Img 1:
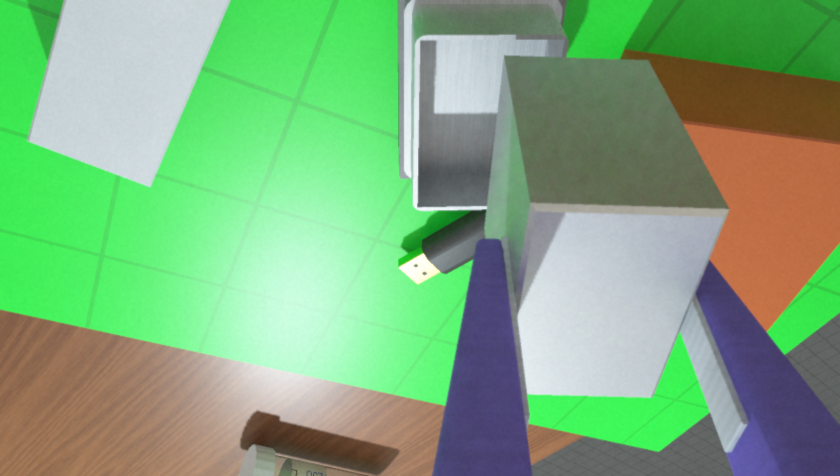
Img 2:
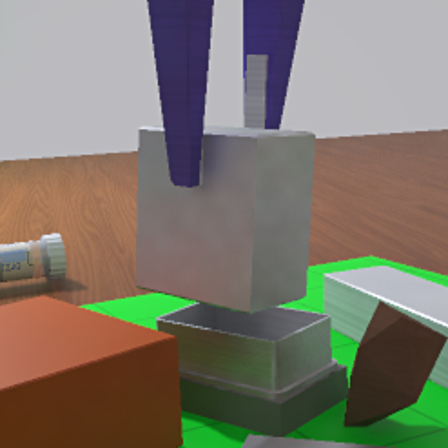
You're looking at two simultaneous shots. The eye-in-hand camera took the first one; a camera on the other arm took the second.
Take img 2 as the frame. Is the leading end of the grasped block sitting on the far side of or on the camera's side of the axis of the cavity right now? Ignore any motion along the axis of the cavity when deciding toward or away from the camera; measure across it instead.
Camera's side

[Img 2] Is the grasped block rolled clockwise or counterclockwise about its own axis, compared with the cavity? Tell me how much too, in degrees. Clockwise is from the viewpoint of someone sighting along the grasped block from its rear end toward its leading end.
Clockwise, 0.6 degrees

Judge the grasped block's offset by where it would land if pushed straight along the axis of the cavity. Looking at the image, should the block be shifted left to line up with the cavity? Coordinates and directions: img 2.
No

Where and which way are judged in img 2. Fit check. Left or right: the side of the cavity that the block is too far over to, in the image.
Left

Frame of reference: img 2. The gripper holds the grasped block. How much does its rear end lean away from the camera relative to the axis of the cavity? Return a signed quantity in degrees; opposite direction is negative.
1.4

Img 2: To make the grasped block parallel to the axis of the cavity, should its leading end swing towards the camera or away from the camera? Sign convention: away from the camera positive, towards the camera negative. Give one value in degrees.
1.4

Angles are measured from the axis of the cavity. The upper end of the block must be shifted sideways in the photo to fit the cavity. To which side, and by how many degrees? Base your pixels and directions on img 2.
Left, 4.7°

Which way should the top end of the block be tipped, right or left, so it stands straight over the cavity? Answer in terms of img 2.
It should be tipped left.
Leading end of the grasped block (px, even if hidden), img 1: (557, 149)
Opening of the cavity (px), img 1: (484, 131)
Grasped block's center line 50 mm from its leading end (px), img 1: (594, 291)
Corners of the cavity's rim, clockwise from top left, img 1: (420, 40), (564, 39), (535, 205), (417, 207)
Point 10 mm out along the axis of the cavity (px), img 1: (488, 153)
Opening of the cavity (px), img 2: (241, 317)
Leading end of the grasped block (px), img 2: (219, 293)
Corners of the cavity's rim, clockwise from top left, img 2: (157, 318), (215, 297), (328, 315), (274, 341)
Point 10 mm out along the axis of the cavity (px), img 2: (240, 290)
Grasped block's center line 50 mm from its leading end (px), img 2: (225, 148)
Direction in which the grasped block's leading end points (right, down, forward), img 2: [-0.02, 0.98, 0.17]
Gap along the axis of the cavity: 13.2 mm
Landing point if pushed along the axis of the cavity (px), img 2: (221, 330)
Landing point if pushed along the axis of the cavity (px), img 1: (547, 120)
